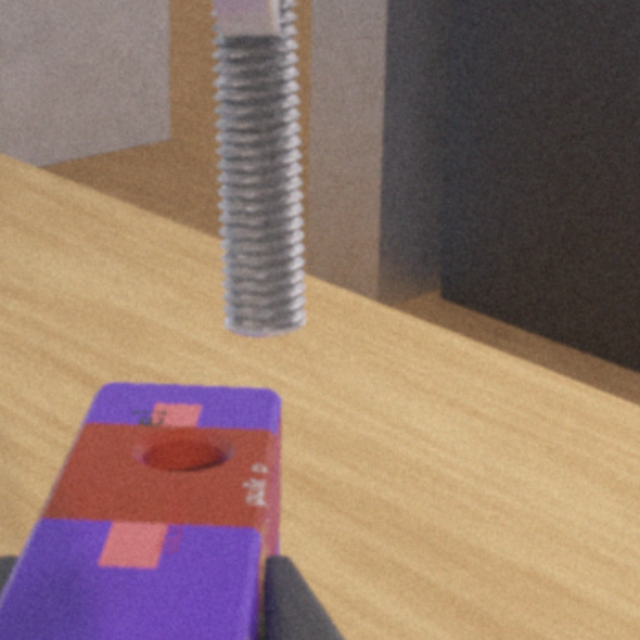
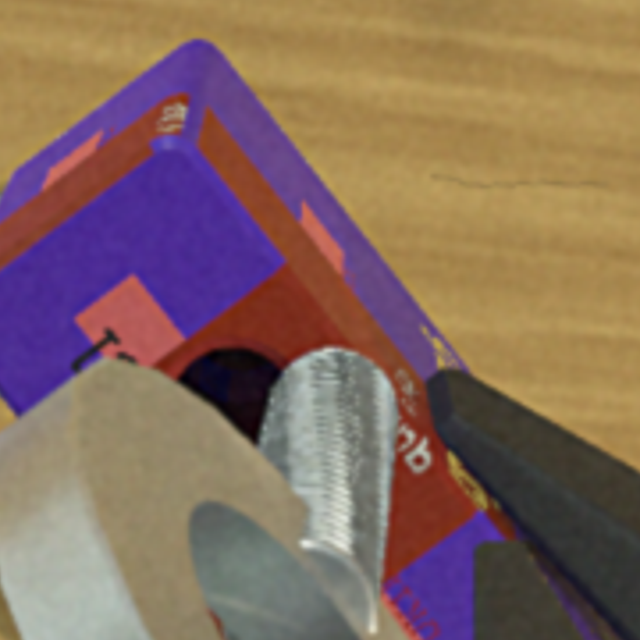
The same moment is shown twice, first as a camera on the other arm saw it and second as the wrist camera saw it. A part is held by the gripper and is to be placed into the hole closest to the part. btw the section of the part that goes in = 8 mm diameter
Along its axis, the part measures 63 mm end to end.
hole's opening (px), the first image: (183, 449)
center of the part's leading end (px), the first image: (264, 325)
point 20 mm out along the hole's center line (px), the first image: (183, 254)
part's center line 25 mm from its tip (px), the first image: (255, 63)
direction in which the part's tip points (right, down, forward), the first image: [0.04, 0.98, 0.21]
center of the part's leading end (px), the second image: (334, 409)
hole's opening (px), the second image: (231, 411)
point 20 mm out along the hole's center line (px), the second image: (219, 512)
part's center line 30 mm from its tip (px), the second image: (302, 589)
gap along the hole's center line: 13.5 mm
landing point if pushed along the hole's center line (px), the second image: (334, 348)
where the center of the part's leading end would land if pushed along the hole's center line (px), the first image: (263, 456)

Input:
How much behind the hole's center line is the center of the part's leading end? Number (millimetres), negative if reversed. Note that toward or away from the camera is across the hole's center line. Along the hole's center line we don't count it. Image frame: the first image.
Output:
-1.5

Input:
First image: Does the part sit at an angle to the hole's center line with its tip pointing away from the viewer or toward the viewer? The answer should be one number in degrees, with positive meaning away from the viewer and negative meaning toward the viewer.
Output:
-1.8

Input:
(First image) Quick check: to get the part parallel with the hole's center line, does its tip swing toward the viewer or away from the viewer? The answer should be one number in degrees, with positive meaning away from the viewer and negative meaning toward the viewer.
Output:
1.8

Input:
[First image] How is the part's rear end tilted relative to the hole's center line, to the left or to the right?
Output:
left
